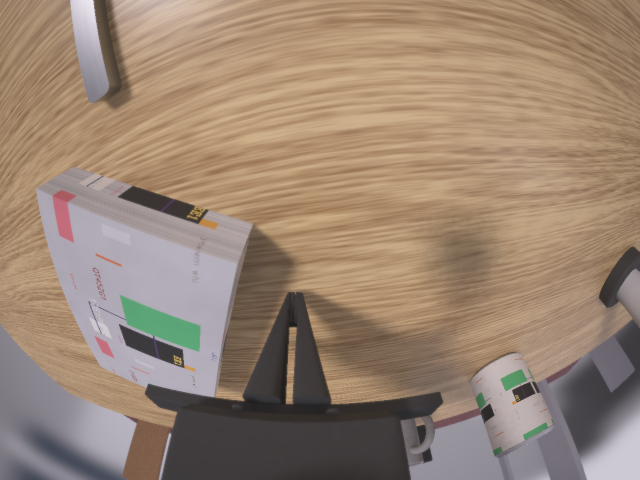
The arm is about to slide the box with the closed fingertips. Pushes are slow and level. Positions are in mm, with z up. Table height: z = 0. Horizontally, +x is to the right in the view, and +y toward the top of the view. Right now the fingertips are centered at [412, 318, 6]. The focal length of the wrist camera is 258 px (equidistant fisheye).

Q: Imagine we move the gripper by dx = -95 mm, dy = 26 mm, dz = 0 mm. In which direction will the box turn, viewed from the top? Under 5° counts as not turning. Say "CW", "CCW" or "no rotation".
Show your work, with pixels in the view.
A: The push goes from [295, 294] to [139, 256].
In the view, it goes mostly left.
The center of mass is at [143, 322]. Projected to the push's height, it's at [149, 312].
The push's line passes above the center of mass.
Pushing left, above the center of mass, turns it counterclockwise.
Answer: CCW
